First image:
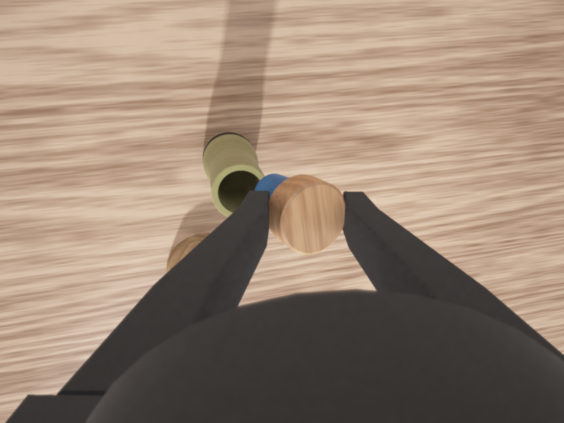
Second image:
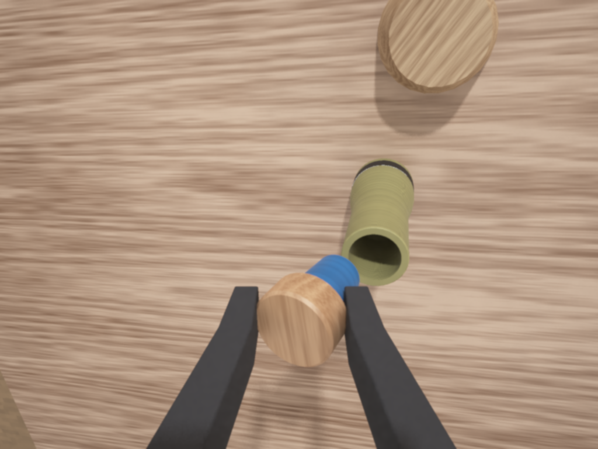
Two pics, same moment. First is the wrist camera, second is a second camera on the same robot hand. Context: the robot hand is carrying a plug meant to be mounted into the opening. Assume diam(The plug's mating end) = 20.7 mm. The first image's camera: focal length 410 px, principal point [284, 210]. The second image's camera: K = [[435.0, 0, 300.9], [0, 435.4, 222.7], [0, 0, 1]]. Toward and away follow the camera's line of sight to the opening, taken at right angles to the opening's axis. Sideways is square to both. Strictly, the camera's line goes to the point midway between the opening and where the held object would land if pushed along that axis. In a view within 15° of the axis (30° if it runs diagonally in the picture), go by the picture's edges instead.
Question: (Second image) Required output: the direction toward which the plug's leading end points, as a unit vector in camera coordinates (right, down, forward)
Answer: [0.46, -0.38, 0.80]

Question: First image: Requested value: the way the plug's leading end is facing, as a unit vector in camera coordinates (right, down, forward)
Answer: [-0.45, -0.30, 0.84]

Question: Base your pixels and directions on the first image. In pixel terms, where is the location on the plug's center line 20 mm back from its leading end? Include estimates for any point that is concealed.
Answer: [293, 205]

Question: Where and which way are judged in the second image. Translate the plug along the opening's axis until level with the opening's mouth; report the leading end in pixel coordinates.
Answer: [341, 260]

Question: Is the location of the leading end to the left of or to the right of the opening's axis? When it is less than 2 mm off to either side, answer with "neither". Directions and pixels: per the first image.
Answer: right

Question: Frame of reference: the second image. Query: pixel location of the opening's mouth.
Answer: [374, 257]

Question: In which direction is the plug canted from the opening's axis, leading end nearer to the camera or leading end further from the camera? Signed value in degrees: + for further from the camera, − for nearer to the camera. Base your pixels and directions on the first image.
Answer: -6

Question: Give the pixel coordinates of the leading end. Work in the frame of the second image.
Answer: [337, 275]

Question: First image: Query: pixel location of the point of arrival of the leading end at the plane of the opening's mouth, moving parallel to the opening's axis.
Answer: [268, 185]

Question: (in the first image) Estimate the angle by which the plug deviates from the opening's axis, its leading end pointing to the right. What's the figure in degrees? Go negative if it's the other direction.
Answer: -14

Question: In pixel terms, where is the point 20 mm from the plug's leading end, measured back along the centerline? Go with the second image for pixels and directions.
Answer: [315, 302]

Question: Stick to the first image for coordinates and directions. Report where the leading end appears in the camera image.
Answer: [272, 193]

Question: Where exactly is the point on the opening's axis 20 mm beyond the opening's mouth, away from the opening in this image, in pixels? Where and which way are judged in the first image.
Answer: [245, 205]

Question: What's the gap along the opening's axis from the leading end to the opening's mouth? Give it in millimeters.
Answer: 12.2 mm

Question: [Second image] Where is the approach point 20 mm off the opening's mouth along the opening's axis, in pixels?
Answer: [371, 284]

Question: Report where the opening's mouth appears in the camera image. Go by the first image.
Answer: [240, 192]
